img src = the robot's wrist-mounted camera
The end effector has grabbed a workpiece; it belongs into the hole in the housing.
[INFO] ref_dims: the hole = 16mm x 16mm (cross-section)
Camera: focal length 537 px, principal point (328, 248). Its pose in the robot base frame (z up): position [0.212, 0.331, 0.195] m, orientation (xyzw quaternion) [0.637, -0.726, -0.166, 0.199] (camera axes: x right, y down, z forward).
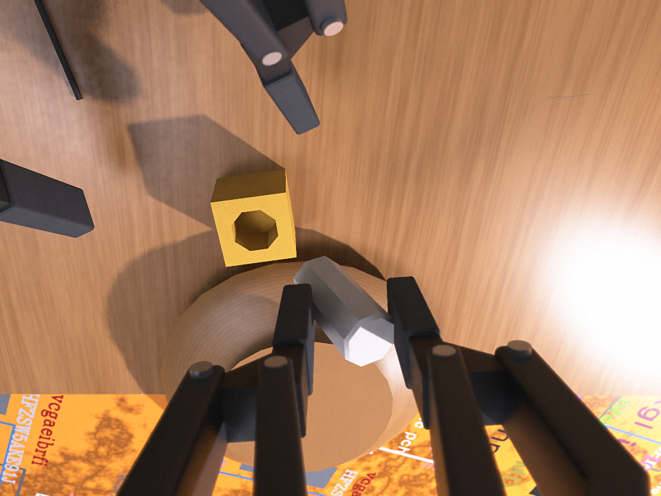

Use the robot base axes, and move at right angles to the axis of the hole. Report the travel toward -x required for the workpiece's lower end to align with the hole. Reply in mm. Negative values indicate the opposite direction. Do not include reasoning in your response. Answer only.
-5.1
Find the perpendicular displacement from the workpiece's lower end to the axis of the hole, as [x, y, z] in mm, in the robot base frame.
[5.1, 19.9, 0.0]
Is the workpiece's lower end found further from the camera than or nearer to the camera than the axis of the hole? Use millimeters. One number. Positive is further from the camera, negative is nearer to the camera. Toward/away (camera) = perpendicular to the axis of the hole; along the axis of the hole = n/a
2.3
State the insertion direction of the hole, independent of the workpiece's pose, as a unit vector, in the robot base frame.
[0.00, 0.00, -1.00]
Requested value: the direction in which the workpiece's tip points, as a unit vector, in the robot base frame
[0.00, 0.36, -0.93]
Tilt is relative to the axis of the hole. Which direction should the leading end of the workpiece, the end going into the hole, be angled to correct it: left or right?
right
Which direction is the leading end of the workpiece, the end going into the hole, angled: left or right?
left
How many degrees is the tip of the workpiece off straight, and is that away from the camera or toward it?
3°, away from the camera
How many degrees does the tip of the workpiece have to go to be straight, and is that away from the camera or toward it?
3°, toward the camera
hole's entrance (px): (254, 230)
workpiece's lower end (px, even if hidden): (315, 278)
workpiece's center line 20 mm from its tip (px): (344, 310)
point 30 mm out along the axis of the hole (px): (251, 275)
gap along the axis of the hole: 28.6 mm
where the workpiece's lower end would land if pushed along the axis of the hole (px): (311, 235)
